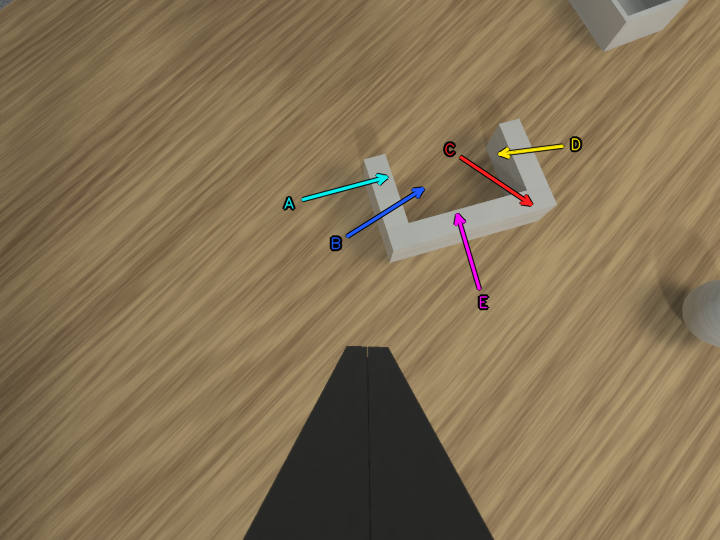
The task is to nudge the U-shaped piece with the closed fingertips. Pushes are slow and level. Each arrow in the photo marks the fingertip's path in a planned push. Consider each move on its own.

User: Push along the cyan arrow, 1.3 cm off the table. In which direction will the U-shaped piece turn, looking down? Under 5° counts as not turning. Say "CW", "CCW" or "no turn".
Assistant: CW

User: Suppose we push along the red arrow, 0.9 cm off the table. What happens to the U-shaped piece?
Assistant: It slides, and turns clockwise by about 25° (seen from above).
